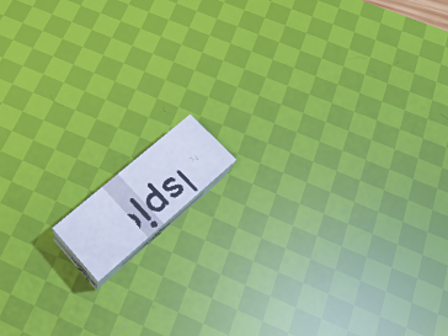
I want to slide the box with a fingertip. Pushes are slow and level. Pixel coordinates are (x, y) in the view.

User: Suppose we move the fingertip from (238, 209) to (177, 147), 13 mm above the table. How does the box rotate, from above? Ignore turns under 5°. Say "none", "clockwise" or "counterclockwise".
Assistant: counterclockwise
